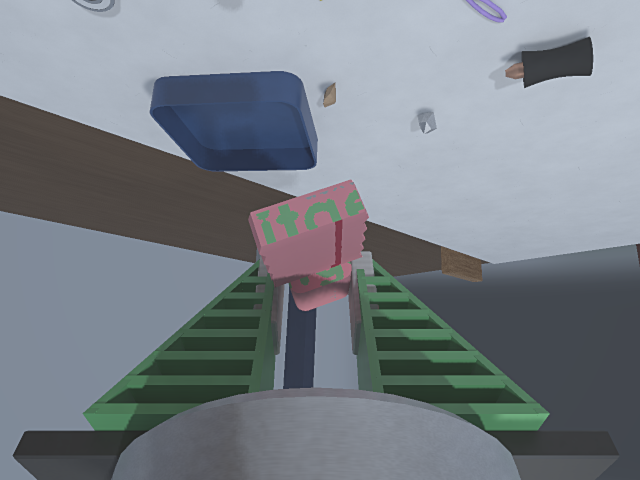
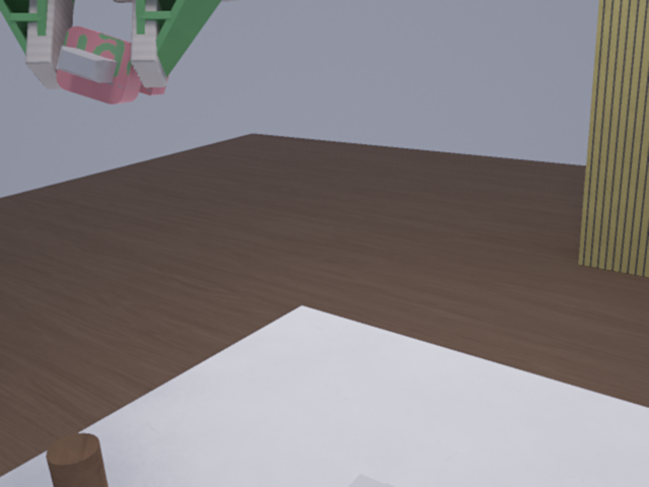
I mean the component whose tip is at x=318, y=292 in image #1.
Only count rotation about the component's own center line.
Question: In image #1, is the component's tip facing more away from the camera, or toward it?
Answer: Away
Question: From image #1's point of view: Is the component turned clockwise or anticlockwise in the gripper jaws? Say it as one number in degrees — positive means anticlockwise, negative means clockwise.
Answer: 19
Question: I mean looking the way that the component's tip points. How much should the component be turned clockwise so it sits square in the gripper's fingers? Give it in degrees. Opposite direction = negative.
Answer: 19
